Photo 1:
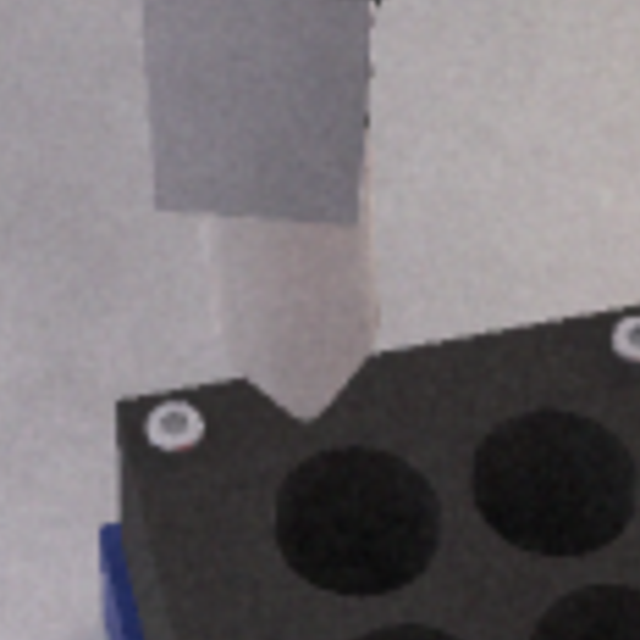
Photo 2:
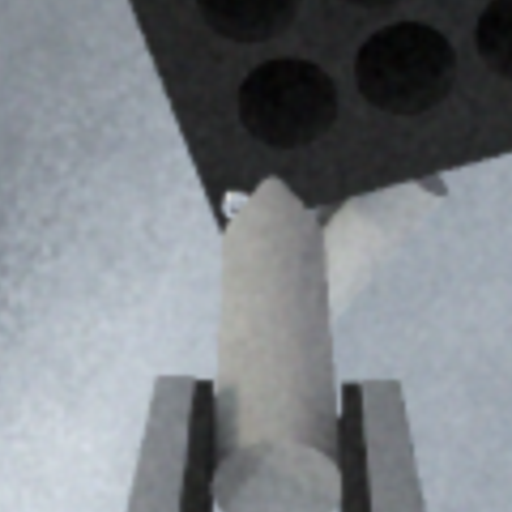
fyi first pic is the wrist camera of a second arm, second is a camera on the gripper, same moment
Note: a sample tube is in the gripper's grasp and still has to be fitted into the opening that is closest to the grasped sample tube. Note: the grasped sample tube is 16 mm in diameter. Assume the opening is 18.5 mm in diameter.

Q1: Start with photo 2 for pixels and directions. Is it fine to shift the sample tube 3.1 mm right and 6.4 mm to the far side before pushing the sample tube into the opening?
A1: Not yet. That move goes the wrong way. Swing the sample tube's rear end 5.5° to the near side, pivoting on its leading end. Move the sample tube 3.1 mm right and 6.4 mm to the near side. Then guide it straight in.

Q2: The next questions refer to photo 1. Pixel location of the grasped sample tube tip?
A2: (305, 402)

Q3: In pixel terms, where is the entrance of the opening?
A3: (357, 520)

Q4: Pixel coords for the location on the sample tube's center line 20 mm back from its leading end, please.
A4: (294, 288)

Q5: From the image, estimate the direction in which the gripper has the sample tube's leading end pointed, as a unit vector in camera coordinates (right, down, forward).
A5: [0.08, 0.55, 0.83]

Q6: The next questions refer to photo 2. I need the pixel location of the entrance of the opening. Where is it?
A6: (287, 103)

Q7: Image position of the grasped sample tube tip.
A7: (272, 187)

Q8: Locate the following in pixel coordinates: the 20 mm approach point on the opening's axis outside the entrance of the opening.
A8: (290, 159)

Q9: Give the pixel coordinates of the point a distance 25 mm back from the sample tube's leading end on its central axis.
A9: (274, 289)

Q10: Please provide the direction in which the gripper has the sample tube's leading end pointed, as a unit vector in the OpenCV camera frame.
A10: [0.00, -0.44, 0.90]

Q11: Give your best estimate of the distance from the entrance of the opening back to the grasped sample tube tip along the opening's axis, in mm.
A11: 17.7

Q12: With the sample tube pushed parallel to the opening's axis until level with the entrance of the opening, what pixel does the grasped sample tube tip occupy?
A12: (271, 135)

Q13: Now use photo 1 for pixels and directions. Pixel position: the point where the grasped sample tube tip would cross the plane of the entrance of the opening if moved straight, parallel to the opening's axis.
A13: (299, 492)
